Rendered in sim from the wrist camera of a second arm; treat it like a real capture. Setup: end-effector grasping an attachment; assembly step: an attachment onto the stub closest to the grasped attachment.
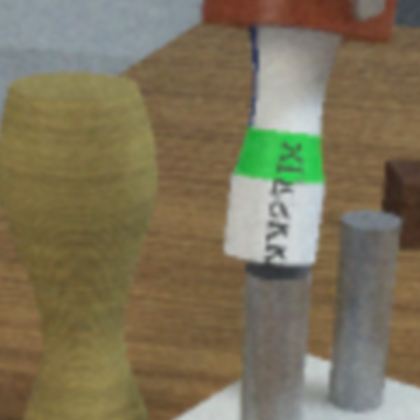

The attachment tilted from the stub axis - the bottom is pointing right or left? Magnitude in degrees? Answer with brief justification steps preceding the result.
Bottom at (269, 257)
50 mm back along its center line: (294, 37)
If it were straight, that would be at (279, 39)
The difference has a component of 15.8 px right
At about 4.49 px/mm, that's 15.8 / 4.49 = 3.5 mm
Its top leans asin(3.5 / 50) = 4° that way, so its bottom points left
Answer: 4° left

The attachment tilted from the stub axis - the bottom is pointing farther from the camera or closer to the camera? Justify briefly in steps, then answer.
If it were straight, the attachment would be seen about 70° from end-on
It's seen about 83° from end-on
Its top leans 83 - 70 = 13° farther from the camera, so its bottom points closer to the camera
Answer: Closer

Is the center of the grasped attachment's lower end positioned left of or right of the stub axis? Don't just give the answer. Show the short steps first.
Bottom at (269, 257), stub at (278, 268)
Gap along the axis ≈ 3.2 mm
Pushed straight on, it lands at (268, 270)
Its miss has a component of 9.3 px left
Scale that way ≈ 4.16 px/mm
Offset = 9.3 / 4.16 = 2.2 mm
Answer: Left
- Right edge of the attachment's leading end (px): (314, 262)
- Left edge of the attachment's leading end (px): (223, 252)
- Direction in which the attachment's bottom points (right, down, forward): [-0.11, 0.95, 0.28]
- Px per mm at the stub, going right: 4.2
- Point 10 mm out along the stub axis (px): (280, 228)
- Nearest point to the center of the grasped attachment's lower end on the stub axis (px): (278, 256)
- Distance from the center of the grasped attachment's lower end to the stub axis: 2.5 mm
